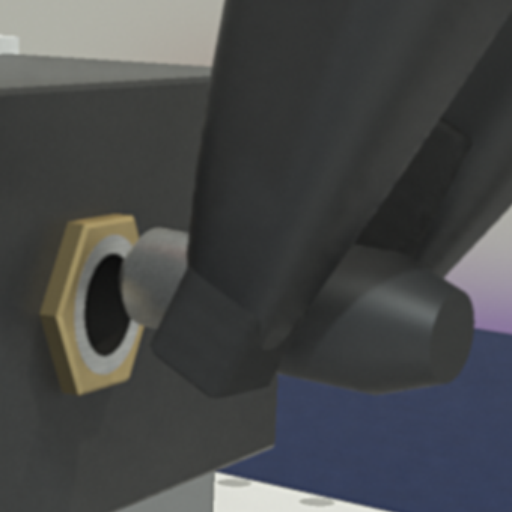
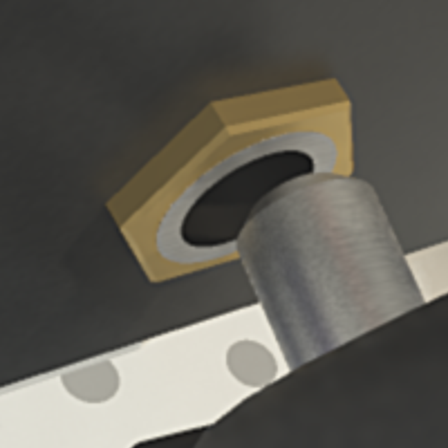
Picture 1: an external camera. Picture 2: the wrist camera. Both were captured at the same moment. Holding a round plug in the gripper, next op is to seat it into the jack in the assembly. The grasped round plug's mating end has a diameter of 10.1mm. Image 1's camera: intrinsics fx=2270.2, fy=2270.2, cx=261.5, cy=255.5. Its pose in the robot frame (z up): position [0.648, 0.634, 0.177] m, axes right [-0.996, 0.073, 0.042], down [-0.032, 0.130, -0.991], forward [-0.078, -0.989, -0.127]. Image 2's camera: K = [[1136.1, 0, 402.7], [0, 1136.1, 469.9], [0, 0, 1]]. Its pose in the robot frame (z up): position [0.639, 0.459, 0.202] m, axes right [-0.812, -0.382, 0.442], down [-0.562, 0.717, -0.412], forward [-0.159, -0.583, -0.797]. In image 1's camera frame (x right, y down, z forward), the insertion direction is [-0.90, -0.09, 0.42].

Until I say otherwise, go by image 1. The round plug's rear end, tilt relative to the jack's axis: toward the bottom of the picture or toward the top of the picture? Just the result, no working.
down

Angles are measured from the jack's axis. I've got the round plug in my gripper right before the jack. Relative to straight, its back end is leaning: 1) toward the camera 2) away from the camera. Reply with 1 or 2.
1

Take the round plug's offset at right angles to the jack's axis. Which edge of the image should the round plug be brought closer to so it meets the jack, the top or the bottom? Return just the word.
bottom

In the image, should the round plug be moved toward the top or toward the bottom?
Bottom

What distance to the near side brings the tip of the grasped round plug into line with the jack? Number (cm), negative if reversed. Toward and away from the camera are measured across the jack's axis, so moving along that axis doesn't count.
0.0
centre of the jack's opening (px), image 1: [109, 304]
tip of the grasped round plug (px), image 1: [139, 274]
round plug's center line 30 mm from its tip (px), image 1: [395, 325]
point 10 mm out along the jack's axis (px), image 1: [196, 314]
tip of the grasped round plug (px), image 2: [297, 202]
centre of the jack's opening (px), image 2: [248, 200]
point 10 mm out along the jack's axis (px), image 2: [320, 317]
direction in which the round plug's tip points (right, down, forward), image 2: [-0.40, -0.90, 0.17]
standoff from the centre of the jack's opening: 0.3 cm
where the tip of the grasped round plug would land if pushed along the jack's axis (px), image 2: [275, 168]
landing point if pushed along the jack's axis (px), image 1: [114, 271]

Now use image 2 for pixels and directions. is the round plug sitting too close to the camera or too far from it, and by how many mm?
too close to the camera, 2 mm

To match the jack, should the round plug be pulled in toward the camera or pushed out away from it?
Pushed out

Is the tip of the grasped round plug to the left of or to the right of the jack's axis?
right

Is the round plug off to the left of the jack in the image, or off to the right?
It's off to the right.
